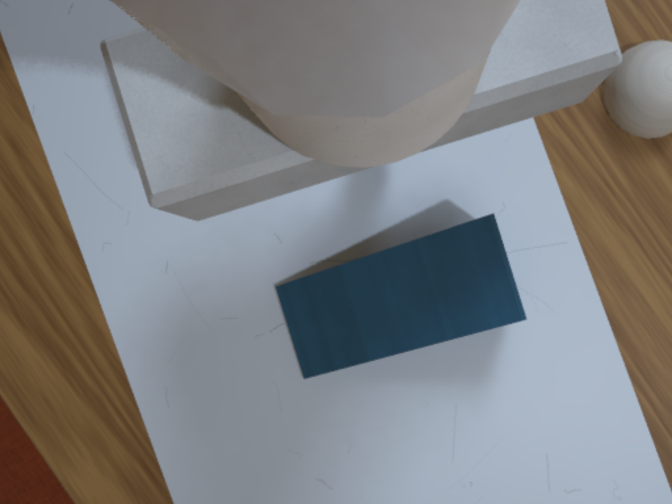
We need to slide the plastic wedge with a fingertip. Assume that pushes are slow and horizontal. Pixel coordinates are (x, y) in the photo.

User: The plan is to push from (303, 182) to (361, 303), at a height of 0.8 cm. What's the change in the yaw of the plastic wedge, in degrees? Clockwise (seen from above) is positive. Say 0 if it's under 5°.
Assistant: -27
